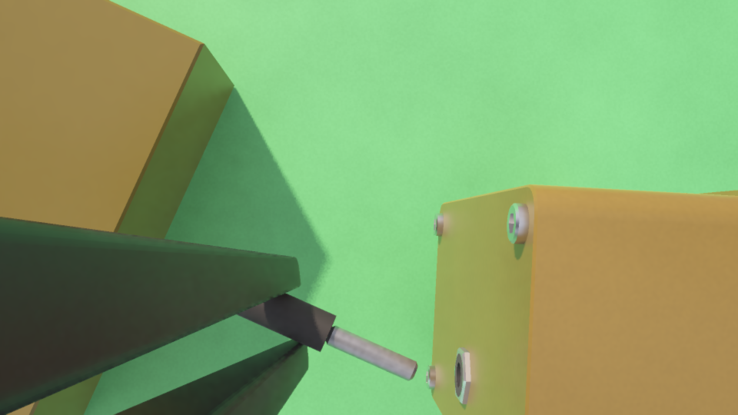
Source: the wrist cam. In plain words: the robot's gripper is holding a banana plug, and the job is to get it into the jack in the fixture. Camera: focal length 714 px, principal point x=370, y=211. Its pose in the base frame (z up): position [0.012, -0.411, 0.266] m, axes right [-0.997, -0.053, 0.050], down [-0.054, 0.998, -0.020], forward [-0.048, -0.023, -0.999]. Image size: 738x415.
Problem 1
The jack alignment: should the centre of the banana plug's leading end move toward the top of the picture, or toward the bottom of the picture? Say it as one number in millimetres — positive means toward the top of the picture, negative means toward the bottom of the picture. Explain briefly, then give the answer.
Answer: Tip at x=415, y=372, jack at x=458, y=374
Gap along the axis ≈ 8.2 mm
Pushed straight in, it lands at x=457, y=374
Its miss has a component of 0.7 px toward the top of the picture
Scale that way ≈ 5.39 px/mm
Offset = 0.7 / 5.39 = 0.1 mm
Final answer: -0.1
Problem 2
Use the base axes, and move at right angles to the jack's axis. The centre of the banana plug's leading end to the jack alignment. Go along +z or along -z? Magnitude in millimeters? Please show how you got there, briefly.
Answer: Move toward the bottom of the picture ≈ 0.1 mm, along [0.00, 0.98, 0.20]
Move to the far side ≈ -0.9 mm, along [0.00, 0.20, -0.98]
z: 0.1 × 0.2 + -0.9 × -0.98 = 0.9 mm
Final answer: 0.9 mm +z
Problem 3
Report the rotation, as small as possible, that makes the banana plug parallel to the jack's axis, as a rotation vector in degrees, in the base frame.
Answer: [0, -4, 21]
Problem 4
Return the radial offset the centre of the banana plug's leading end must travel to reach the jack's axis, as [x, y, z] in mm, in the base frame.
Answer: [0.0, -0.1, 0.9]
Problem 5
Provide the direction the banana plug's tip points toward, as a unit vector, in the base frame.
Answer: [-0.93, 0.35, 0.07]
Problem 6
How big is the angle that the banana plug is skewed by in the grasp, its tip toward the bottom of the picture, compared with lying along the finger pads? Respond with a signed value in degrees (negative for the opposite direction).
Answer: 30
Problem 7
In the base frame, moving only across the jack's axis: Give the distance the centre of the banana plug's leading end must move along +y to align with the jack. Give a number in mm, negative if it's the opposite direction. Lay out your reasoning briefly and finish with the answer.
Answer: Move toward the bottom of the picture ≈ 0.1 mm, along [0.00, 0.98, 0.20]
Move to the far side ≈ -0.9 mm, along [0.00, 0.20, -0.98]
y: 0.1 × 0.98 + -0.9 × 0.2 = -0.1 mm
Final answer: -0.1
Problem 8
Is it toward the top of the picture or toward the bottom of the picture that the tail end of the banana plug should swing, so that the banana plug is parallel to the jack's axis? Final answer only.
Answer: Down
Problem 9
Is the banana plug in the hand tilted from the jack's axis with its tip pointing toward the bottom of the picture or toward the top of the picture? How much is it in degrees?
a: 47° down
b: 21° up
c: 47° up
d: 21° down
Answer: d
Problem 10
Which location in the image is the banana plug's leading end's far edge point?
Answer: x=414, y=372
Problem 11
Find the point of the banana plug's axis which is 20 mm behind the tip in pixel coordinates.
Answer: x=318, y=329
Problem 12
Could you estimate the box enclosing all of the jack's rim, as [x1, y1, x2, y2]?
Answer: [456, 362, 460, 387]
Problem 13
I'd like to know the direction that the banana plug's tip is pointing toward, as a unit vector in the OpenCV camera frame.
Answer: [0.91, 0.40, -0.03]
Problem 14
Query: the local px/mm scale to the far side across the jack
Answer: 0.9
